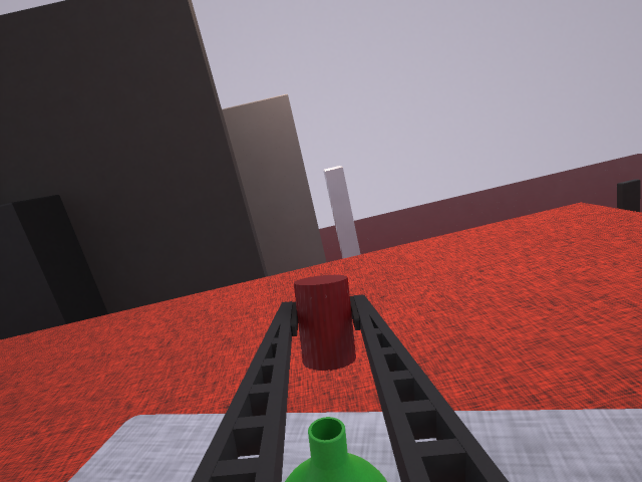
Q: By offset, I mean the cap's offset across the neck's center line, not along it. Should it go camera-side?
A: No.
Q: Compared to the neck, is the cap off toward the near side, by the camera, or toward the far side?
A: Toward the near side, 4.6 mm.
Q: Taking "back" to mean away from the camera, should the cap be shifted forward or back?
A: back
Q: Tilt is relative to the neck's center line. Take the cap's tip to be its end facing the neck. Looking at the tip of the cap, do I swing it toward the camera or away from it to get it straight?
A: Away
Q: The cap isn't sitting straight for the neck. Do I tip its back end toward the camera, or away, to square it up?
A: Toward
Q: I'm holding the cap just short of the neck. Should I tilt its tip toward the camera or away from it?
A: Away from the camera.
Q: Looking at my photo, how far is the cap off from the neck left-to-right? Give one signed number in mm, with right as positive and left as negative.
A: +3.8 mm
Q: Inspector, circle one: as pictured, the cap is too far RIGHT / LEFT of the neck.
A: Right
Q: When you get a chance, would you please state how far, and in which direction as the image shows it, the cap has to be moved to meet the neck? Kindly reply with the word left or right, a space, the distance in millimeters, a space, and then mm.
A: left 3.8 mm
